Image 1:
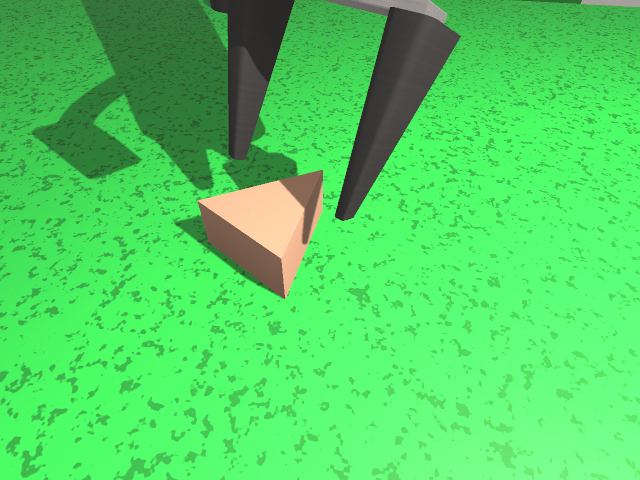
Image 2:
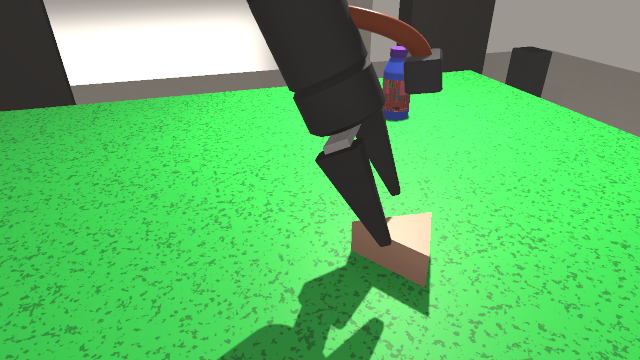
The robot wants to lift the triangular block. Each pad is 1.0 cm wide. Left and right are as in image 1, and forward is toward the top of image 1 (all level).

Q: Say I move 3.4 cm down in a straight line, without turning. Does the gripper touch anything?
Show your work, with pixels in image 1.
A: Path of the gripper's tip: (285, 185) to (288, 230)
Height above the table: 4.2 cm to 0.8 cm
Nothing is in the way.
Answer: No.
